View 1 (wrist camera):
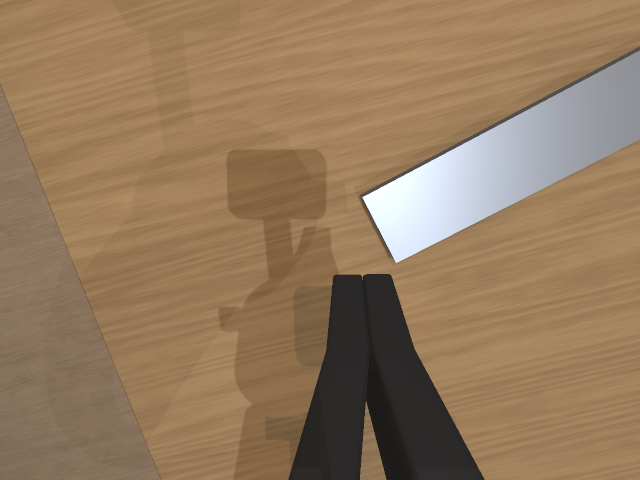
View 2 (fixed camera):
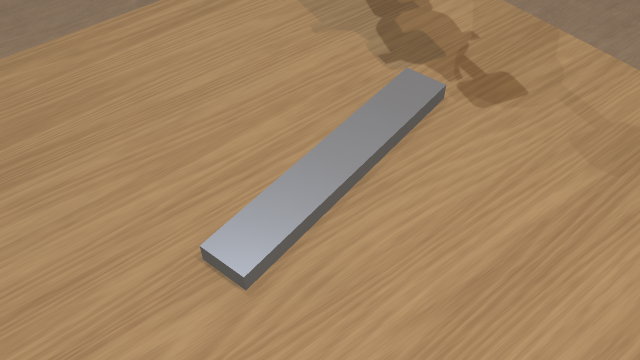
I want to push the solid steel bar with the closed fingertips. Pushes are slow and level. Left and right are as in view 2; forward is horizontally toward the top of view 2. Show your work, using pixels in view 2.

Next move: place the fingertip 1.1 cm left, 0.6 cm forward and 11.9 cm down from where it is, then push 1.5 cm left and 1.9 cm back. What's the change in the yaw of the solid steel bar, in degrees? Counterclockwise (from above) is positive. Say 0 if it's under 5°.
Center of mass: [338, 161]
Path: [433, 72] to [419, 84]
Looking along the push, its line passes 0.2 cm right of the center of mass.
That leaves almost no lever to turn it.
Answer: 0
